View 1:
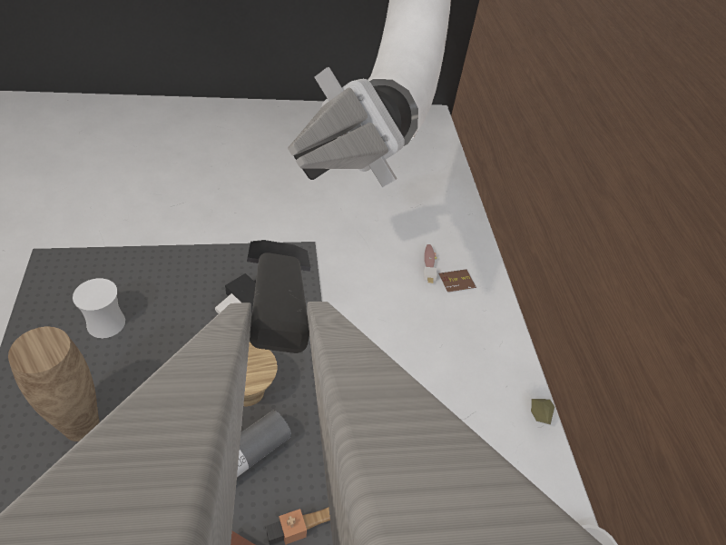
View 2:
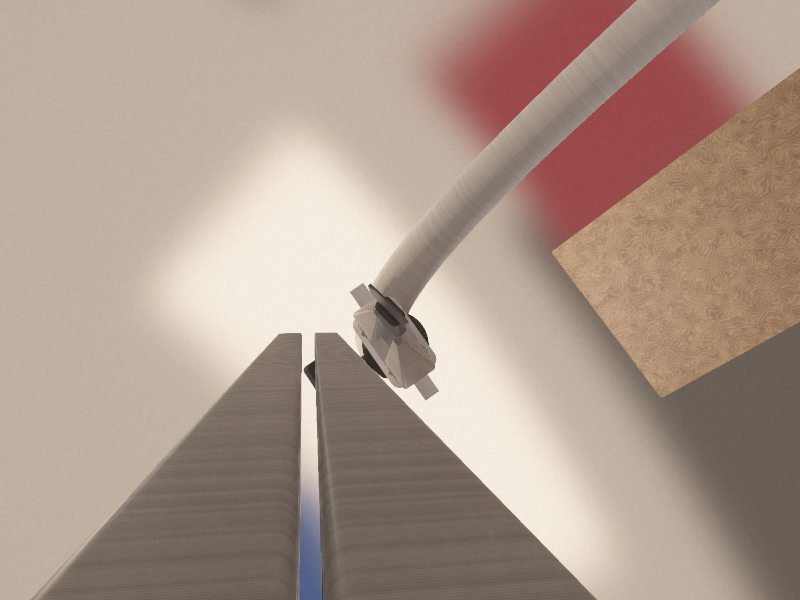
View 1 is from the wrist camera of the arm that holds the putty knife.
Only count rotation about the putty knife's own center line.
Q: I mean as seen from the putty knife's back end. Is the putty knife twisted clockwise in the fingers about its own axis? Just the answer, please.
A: Yes
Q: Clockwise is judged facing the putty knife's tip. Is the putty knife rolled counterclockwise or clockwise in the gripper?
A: Counterclockwise
